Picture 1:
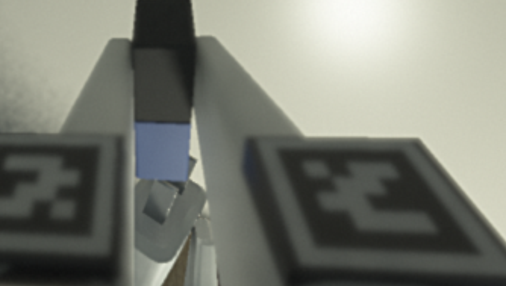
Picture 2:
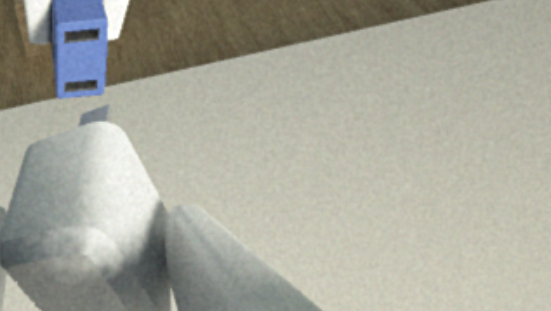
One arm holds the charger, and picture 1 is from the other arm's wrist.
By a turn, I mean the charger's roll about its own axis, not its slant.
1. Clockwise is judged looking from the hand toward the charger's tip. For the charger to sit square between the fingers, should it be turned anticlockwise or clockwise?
Clockwise
